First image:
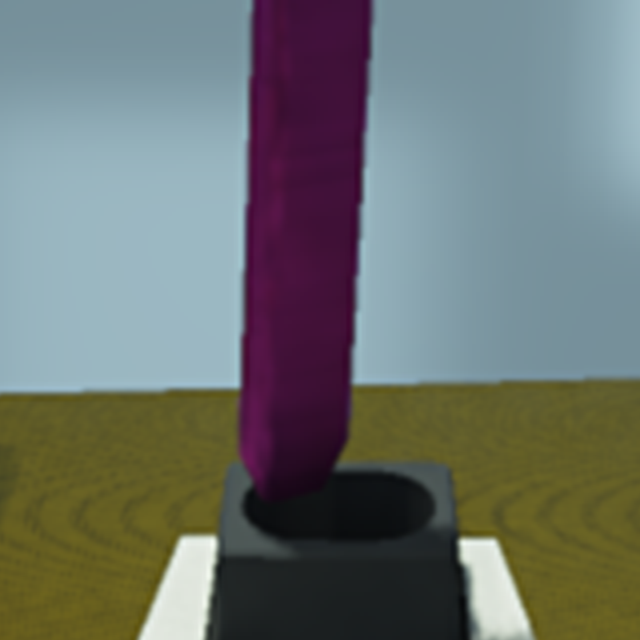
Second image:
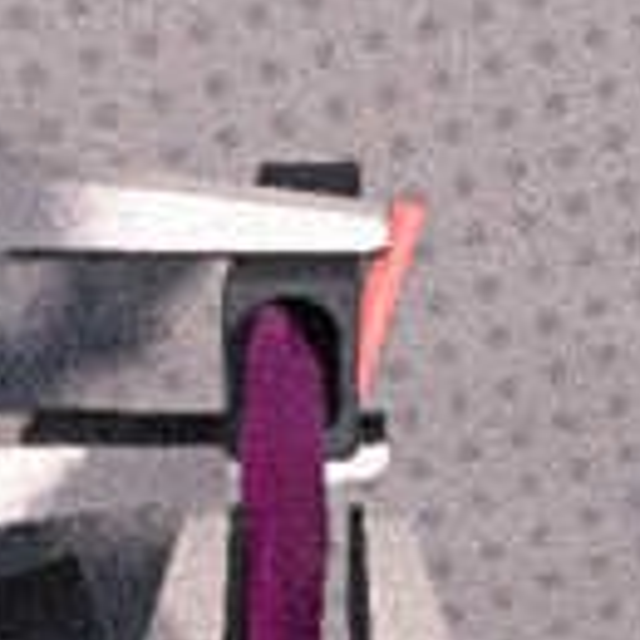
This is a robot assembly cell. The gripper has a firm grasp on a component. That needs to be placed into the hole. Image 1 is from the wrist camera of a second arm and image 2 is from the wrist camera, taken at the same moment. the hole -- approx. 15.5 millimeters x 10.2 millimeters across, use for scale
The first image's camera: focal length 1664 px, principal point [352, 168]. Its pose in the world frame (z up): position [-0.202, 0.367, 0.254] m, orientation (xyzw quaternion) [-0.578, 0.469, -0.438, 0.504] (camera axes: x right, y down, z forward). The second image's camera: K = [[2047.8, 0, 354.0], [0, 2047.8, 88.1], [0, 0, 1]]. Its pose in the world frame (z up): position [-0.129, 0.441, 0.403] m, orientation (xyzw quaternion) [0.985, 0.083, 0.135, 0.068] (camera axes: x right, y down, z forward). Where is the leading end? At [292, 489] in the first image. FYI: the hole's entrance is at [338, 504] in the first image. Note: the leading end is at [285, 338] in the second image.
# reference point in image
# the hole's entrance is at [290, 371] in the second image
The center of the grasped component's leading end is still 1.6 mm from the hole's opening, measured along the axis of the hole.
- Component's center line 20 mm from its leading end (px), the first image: [302, 254]
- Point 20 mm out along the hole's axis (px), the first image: [340, 275]
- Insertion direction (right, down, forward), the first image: [-0.01, 0.93, 0.36]
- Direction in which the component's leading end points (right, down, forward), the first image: [-0.05, 0.94, 0.33]
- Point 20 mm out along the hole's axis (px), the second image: [281, 432]
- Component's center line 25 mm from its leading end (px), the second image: [284, 426]
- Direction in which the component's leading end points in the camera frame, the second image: [-0.03, -0.18, 0.98]
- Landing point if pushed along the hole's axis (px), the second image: [286, 334]
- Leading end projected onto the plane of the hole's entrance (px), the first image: [292, 506]
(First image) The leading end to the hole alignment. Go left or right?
Right
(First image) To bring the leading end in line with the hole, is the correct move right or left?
Right
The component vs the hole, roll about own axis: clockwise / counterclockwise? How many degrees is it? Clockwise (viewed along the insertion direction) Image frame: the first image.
31.9° counterclockwise
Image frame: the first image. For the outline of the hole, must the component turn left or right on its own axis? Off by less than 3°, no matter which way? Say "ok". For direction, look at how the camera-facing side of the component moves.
Left
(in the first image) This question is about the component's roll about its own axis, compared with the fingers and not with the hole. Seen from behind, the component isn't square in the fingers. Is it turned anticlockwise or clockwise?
anticlockwise
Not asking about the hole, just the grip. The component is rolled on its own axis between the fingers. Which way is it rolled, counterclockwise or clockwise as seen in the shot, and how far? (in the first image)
Counterclockwise, 31.9°
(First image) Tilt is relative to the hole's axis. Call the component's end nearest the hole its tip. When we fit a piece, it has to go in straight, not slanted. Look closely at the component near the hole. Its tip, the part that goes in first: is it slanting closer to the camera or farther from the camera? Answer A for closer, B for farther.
A
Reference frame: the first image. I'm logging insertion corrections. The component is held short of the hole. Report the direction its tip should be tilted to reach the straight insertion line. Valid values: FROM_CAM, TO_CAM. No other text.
FROM_CAM
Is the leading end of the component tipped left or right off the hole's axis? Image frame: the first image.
Left
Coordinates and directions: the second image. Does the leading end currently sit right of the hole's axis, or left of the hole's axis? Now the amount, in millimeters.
1.0 mm left
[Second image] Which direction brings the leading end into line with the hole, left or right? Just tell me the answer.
Right
